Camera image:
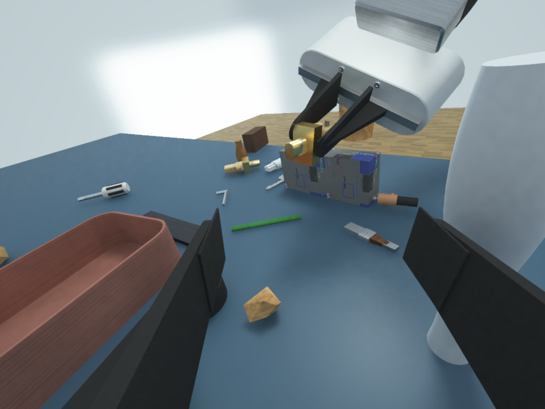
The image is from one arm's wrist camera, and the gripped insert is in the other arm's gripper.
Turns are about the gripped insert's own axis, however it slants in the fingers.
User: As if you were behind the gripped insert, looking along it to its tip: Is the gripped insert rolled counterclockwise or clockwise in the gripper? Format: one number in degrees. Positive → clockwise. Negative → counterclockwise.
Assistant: 18
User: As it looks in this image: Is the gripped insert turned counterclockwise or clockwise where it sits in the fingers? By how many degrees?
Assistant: counterclockwise, 18°
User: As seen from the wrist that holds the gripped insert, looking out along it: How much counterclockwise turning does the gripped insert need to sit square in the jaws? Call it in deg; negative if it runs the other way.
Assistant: 18
